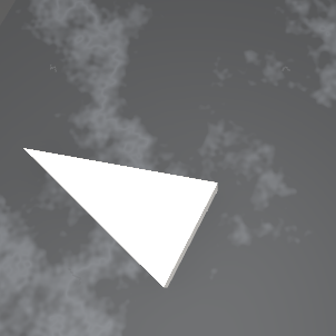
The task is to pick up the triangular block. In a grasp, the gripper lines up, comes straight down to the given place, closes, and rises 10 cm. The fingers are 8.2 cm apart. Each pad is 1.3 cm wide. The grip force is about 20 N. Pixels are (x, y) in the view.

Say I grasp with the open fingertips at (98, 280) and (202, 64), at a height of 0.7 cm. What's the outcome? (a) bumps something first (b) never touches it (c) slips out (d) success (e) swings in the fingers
d
